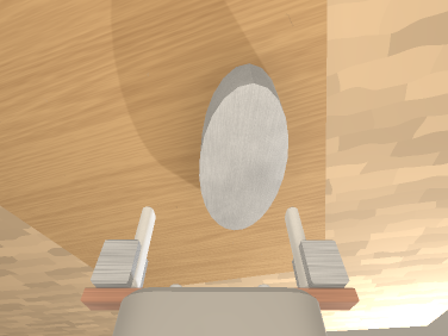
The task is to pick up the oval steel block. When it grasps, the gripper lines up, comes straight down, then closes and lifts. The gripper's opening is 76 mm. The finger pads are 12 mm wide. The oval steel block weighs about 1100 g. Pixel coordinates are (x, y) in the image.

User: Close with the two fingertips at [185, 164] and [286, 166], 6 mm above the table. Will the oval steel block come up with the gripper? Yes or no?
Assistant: Yes
